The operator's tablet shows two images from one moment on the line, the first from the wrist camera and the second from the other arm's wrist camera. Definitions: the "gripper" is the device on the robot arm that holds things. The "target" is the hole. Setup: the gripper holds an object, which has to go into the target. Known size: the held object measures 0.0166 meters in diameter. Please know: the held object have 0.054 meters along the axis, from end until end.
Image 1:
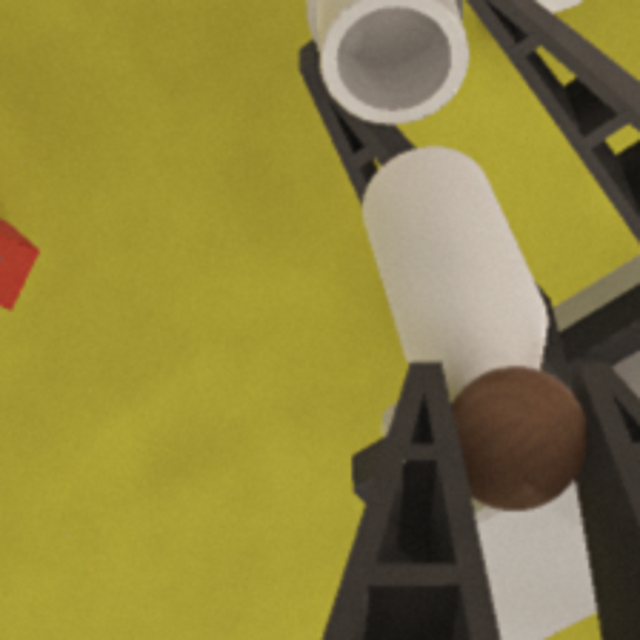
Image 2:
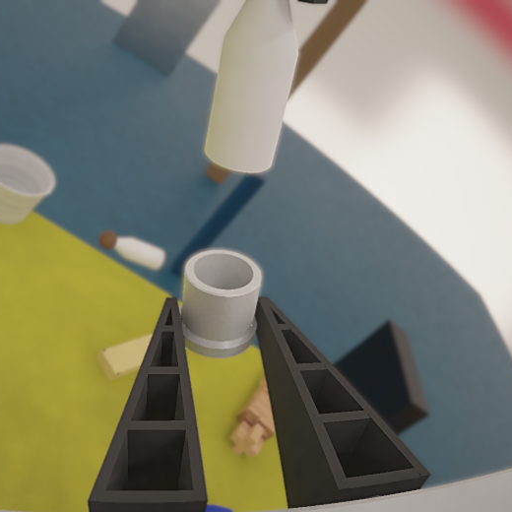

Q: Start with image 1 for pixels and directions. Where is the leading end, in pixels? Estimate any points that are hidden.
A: (426, 202)
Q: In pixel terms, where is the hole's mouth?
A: (394, 59)
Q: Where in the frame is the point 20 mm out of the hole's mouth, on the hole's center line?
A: (405, 122)
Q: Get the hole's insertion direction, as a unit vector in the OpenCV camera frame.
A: [0.00, -0.58, 0.82]
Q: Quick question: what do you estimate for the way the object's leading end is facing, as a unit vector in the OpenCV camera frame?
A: [-0.11, -0.57, 0.81]
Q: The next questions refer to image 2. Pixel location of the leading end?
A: (237, 157)
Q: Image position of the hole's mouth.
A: (223, 270)
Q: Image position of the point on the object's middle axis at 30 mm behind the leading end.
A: (262, 36)
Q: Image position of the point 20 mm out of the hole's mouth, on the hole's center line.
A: (231, 208)
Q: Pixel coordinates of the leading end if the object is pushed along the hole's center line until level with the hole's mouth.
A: (222, 277)
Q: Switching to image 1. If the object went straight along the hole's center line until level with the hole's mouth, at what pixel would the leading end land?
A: (403, 77)
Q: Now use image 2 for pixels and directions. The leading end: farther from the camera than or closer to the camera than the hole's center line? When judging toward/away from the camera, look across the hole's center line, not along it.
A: closer
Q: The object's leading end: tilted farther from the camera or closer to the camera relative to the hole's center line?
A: farther
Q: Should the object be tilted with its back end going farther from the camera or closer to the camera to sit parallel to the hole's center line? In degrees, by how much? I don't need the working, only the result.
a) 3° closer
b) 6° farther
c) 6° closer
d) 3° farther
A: d
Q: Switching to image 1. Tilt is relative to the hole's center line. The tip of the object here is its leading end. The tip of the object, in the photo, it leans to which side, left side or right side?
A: left
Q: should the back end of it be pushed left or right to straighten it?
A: left
